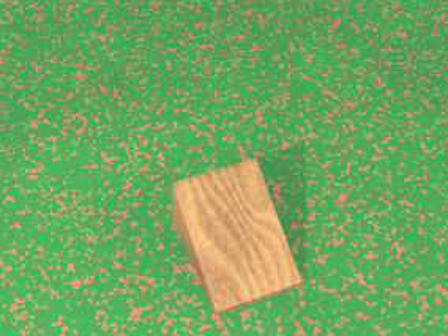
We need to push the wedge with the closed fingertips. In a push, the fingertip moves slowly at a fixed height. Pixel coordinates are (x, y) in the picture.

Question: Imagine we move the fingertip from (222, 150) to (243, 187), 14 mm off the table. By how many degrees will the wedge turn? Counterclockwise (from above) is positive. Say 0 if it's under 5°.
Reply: -13
